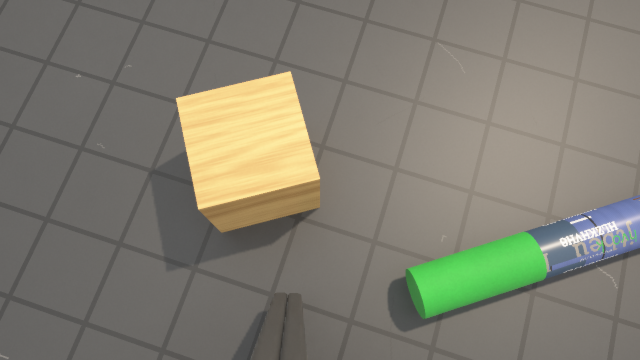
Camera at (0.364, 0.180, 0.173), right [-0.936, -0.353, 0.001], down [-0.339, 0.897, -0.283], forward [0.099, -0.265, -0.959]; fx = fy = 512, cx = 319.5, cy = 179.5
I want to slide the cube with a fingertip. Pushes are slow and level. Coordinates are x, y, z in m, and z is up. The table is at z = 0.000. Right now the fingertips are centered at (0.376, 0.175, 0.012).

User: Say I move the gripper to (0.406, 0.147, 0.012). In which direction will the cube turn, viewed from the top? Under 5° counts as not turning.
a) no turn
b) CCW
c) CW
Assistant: c

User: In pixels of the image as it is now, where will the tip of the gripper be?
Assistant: (233, 183)

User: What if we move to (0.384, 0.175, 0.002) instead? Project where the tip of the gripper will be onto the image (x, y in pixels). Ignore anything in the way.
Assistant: (265, 290)
